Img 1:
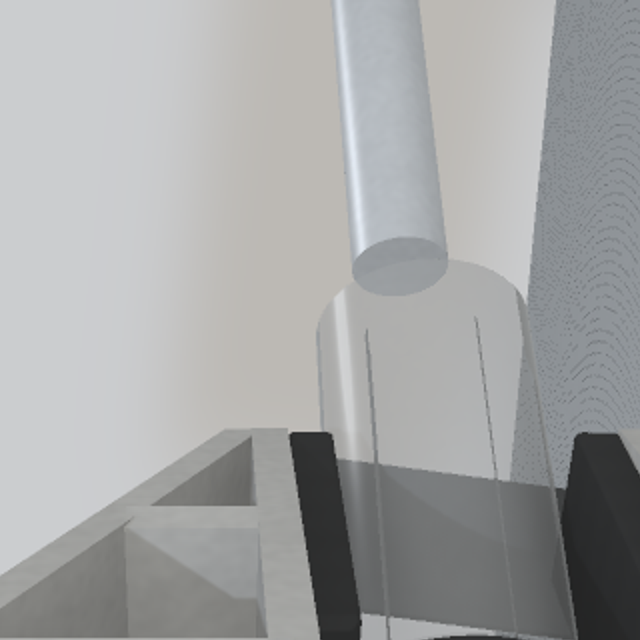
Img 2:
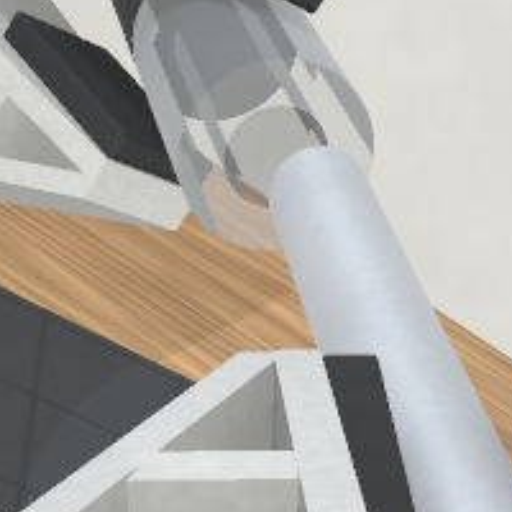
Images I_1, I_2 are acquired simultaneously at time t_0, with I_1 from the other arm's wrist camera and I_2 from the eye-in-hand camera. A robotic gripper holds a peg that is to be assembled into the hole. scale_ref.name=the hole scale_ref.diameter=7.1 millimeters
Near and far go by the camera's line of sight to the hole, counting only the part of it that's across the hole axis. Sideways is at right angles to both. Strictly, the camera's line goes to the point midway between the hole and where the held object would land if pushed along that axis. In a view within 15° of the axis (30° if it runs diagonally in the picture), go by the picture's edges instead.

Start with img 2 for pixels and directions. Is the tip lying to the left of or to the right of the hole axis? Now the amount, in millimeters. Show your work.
Tip at (318, 195), hole at (276, 157)
Gap along the axis ≈ 6.7 mm
Pushed straight in, it lands at (297, 156)
Its miss has a component of 18.8 px right
Scale that way ≈ 15.27 px/mm
Offset = 18.8 / 15.27 = 1.2 mm
So: right, 1.2 mm

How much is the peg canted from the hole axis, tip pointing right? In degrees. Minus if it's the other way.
2

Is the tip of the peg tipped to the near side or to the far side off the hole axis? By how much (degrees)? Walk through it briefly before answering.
Tip at (318, 195)
30 mm back along its center line: (400, 390)
If it were straight, that would be at (442, 428)
The difference has a component of 51.5 px to the near side
At about 17.03 px/mm, that's 51.5 / 17.03 = 3.0 mm
Its rear end leans asin(3.0 / 30) = 6° that way, so its tip points to the far side
So: far side, 6°

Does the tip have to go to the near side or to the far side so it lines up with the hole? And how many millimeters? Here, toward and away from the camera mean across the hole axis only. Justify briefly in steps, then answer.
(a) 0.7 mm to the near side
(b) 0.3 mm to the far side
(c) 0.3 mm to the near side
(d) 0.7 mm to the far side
Img 2: tip at (318, 195), hole at (276, 157)
Img 1: tip at (400, 267), hole at (421, 333)
Let g be the gap along the axis, d the offset away from img 2's camera, and s the offset to the right in img 2
s ≈ 1.2 mm
In img 2 it looks 3.3 mm out along the axis: 0.41 g + 0.91 d - 0.01 s = 3.3
In img 1 it looks 4.4 mm out along the axis: 0.76 g - 0.61 d - 0.2 s = 4.4
Solving: g = 6.6 mm, d = 0.7 mm
So: a
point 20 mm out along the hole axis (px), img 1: (399, 113)
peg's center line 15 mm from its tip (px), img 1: (383, 94)
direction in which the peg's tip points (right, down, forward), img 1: [0.02, 0.91, -0.42]
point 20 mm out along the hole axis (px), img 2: (341, 286)
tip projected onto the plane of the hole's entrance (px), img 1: (407, 345)

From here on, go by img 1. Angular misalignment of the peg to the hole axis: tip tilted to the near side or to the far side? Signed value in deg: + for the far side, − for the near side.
6

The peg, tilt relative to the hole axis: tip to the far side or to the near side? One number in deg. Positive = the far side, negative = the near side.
6

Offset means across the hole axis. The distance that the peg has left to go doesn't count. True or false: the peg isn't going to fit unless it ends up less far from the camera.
True
